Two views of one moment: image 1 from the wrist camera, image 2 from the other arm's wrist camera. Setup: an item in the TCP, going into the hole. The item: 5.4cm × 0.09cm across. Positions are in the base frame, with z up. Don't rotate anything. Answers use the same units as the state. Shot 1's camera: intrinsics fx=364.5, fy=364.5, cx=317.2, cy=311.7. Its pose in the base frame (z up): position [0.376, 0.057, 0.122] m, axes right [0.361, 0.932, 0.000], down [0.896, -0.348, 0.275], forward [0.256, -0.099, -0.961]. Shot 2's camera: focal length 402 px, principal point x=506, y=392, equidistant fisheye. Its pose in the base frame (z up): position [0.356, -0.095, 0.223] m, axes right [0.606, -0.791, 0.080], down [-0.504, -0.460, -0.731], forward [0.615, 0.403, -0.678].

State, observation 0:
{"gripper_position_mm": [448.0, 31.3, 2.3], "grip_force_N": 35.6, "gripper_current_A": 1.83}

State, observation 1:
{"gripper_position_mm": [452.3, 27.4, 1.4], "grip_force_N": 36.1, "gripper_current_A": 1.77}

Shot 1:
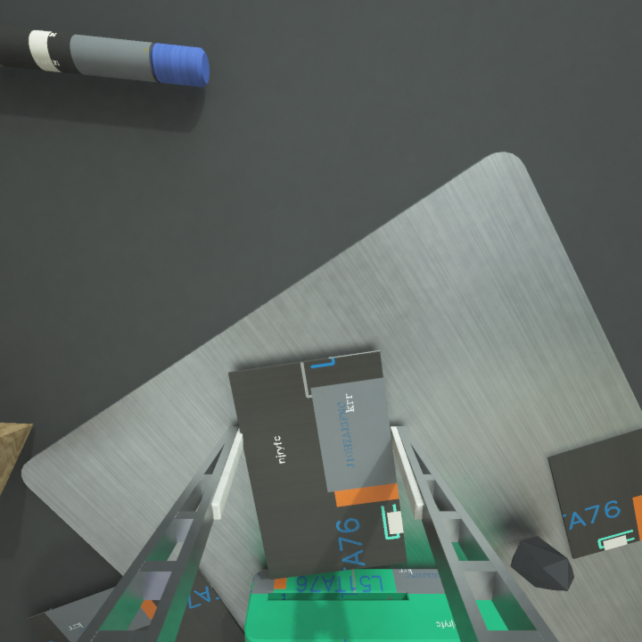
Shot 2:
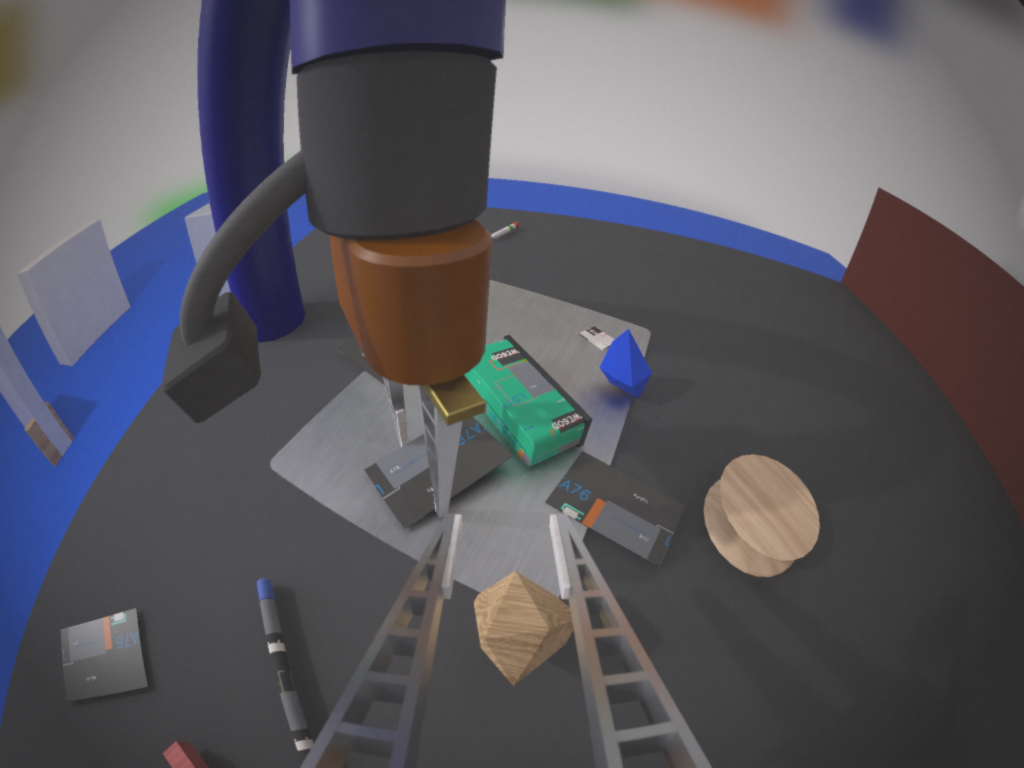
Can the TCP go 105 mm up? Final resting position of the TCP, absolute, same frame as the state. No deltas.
[452.3, 27.4, 106.4]
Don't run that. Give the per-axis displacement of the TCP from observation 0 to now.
[4.3, -3.9, -0.9]
